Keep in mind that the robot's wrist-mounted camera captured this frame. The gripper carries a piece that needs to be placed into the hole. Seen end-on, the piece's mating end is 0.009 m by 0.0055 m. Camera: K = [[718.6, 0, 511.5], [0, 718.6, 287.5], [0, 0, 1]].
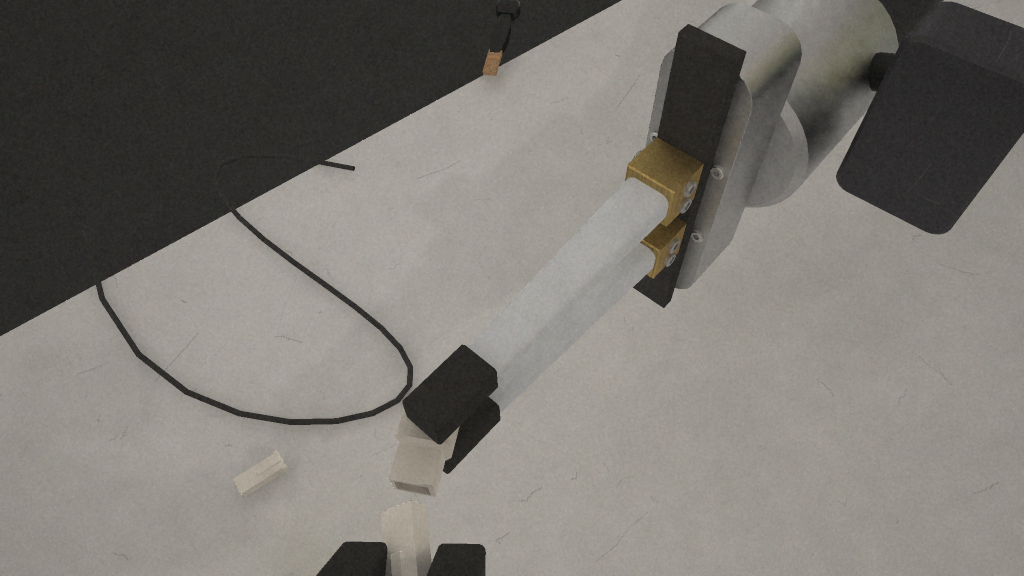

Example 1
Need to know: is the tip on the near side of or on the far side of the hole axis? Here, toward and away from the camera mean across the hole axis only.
near side
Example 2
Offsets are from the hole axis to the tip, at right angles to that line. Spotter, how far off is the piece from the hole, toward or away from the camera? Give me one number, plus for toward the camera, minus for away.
+25.6 mm
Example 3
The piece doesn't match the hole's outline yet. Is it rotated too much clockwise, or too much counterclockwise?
It's rotated too much counterclockwise.
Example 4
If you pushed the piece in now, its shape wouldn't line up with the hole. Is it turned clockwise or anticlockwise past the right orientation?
It's turned anticlockwise past it.
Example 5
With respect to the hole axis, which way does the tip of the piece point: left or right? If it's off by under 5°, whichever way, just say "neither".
left
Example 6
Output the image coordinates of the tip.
(403, 507)
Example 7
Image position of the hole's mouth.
(412, 488)
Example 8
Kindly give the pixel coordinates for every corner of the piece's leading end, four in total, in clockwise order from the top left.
(380, 511), (410, 499), (425, 503), (396, 515)
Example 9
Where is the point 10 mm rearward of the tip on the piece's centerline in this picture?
(406, 551)
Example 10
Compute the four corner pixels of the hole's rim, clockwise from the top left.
(393, 481), (428, 487), (430, 495), (397, 488)
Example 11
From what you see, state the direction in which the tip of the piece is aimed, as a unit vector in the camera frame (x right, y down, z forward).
[-0.17, -0.81, 0.56]
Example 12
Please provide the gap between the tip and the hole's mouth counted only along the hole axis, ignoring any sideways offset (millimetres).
12.3 mm
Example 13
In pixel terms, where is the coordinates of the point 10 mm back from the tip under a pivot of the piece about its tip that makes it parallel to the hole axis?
(391, 550)
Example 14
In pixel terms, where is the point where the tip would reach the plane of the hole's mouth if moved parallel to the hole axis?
(417, 457)
